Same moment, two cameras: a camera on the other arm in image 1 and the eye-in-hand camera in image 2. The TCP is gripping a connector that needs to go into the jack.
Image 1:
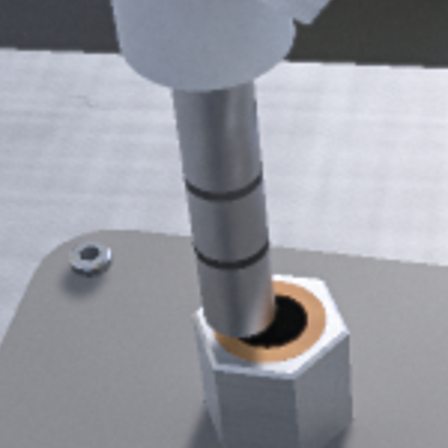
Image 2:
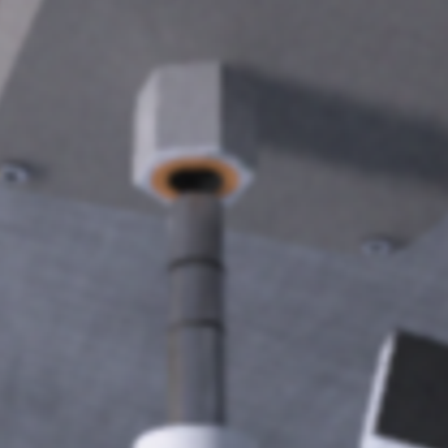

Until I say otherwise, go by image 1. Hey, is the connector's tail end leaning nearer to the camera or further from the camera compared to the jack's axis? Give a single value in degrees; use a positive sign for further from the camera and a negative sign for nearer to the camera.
0
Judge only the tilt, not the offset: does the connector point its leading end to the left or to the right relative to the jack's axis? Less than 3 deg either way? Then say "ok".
ok
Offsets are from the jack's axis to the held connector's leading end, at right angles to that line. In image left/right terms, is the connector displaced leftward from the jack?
Yes
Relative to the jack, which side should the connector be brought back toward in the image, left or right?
Right
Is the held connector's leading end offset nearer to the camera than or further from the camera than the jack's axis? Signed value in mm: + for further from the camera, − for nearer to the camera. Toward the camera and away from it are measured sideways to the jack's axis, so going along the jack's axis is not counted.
0
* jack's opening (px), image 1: x=269, y=321
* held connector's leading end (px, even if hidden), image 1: x=240, y=318
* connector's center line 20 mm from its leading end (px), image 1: x=219, y=141
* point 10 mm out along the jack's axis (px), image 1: x=261, y=237
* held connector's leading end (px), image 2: x=196, y=200
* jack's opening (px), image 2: x=195, y=180
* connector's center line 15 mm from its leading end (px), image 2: x=196, y=317
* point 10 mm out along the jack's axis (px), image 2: x=194, y=257
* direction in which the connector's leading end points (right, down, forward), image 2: [-0.04, -0.95, 0.31]
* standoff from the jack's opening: 1 mm
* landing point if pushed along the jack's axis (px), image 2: x=197, y=192
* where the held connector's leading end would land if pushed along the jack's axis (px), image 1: x=241, y=327
